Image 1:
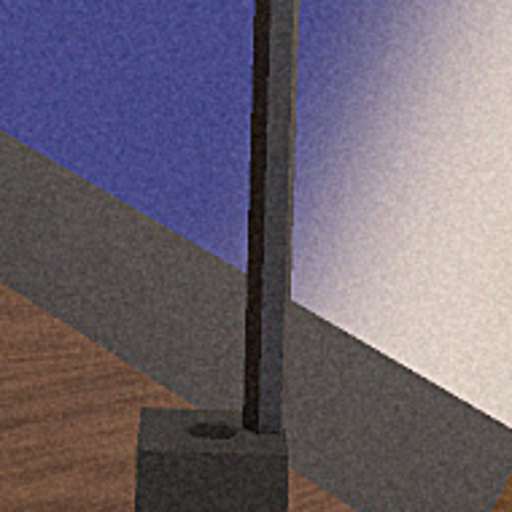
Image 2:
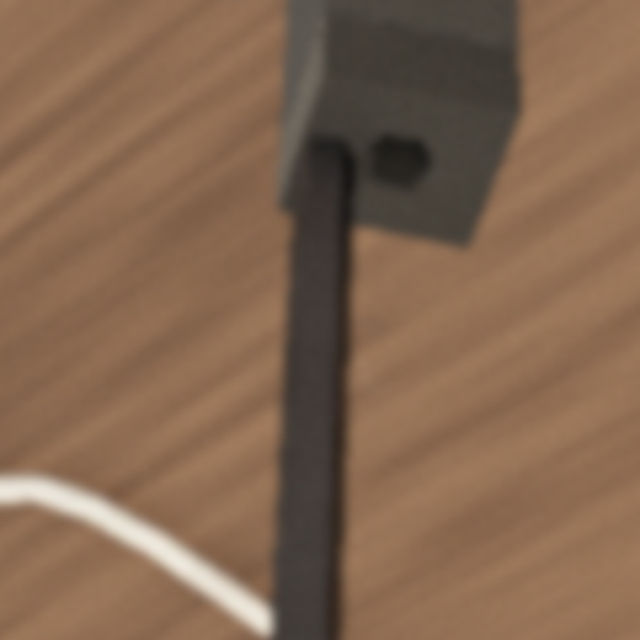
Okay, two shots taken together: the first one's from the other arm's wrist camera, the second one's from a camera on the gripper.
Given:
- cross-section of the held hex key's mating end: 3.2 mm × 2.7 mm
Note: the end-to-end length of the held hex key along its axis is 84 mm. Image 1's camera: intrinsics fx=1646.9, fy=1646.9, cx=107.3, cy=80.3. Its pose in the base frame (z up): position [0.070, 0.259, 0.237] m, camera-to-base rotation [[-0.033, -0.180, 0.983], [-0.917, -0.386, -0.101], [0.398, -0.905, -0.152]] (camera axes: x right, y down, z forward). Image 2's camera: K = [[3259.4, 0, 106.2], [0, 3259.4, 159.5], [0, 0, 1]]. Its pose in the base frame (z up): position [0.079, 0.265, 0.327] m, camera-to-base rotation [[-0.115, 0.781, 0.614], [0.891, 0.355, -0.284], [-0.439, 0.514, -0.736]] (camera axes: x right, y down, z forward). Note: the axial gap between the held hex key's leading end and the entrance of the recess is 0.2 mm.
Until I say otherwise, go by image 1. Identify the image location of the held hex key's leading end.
x=264, y=428
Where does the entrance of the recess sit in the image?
x=211, y=430
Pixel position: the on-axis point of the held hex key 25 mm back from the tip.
x=275, y=70
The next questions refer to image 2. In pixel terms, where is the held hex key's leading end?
x=325, y=154
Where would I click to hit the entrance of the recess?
x=397, y=163
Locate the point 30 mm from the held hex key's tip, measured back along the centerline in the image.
x=306, y=615
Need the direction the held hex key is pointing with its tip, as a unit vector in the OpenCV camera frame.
[0.08, -0.67, 0.74]
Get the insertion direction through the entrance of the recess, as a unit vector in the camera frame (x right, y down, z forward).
[0.07, -0.67, 0.74]
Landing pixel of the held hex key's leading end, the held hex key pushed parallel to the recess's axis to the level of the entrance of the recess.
x=325, y=152
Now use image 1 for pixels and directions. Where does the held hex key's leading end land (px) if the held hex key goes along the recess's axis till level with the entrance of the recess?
x=264, y=430
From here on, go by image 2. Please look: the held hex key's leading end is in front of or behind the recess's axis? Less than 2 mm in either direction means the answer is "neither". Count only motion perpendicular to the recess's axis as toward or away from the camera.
neither
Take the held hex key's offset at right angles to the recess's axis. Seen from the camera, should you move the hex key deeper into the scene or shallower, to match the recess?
Deeper
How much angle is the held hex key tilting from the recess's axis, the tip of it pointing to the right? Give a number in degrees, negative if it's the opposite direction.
0.3
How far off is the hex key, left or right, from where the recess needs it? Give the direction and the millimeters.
4 mm left
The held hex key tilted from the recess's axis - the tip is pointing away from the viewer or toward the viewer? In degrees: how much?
away, 0.4 deg
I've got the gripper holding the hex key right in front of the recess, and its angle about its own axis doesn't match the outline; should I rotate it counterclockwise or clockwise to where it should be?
Rotate it 12.3° clockwise.
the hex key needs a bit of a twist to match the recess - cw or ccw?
cw
